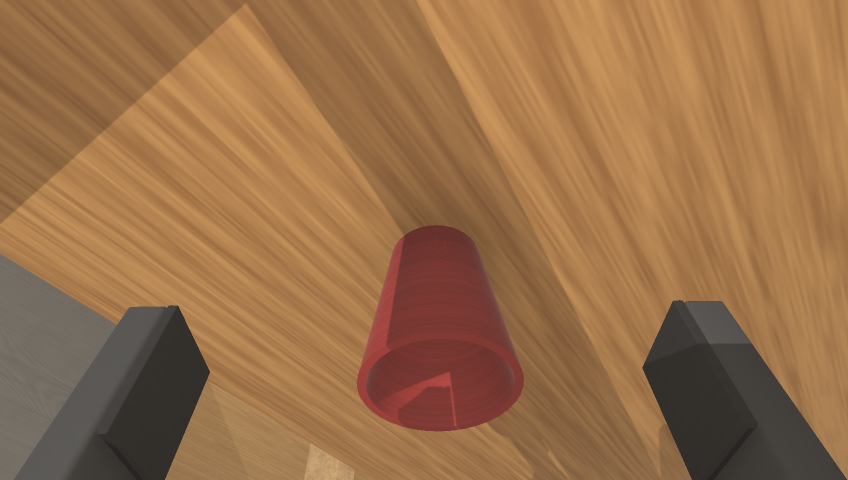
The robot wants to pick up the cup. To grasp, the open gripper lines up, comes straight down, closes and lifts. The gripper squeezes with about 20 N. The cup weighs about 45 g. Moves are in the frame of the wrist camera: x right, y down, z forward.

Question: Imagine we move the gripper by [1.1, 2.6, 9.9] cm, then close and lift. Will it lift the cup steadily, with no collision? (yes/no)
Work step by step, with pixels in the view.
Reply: Open fingertips: [336, 352] and [564, 349]
Their height above the table: 5.8 cm
Way in: clear.
The fingers overlap it by 1.8 cm from their tips.
Width at the pads: 6.4 cm
Once gripped, the pads press on it head-on.
Weight: about 45 g
Center of mass: [437, 312], 0.1 cm horizontally from the middle of where it's gripped
The pads can hold that.
Answer: yes
